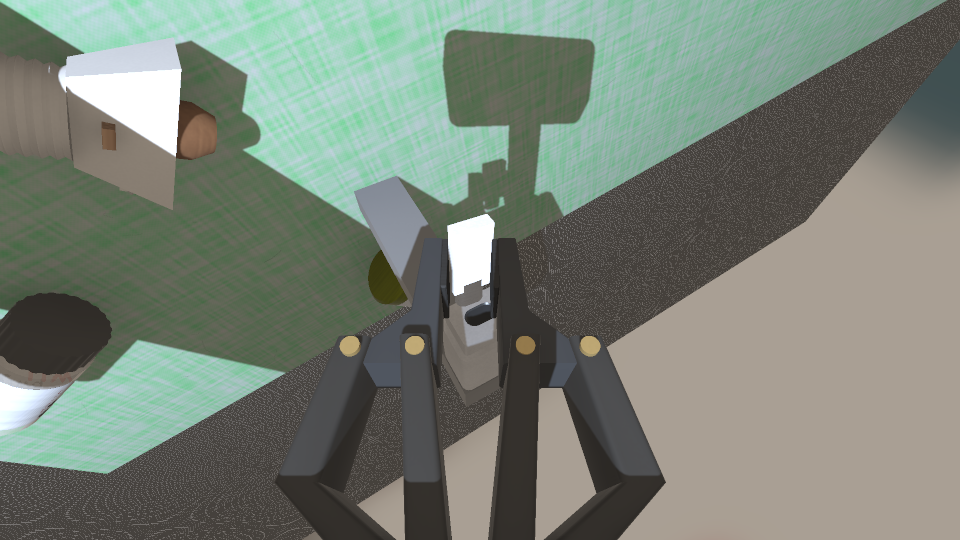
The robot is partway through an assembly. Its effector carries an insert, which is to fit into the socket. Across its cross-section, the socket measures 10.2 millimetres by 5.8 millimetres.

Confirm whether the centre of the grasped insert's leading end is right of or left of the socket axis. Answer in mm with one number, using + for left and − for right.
3.7
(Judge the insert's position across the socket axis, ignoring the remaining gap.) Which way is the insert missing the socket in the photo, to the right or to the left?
It's missing it to the left.
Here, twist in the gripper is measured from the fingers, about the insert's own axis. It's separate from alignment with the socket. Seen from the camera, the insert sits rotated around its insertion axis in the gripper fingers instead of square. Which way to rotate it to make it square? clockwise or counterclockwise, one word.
clockwise
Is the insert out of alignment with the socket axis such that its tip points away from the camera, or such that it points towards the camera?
Towards
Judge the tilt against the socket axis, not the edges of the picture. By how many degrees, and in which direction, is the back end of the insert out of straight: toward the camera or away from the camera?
9.3°, away from the camera
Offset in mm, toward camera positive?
-2.2 mm
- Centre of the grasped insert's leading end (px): (468, 299)
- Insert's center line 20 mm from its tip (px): (470, 253)
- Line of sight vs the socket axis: 29.4°
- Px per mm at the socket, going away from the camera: 2.6
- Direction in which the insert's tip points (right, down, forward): [-0.02, 0.72, 0.69]
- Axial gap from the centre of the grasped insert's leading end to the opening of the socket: 6.2 mm
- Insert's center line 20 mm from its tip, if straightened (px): (467, 262)
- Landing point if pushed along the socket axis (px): (469, 308)
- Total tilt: 9.7°
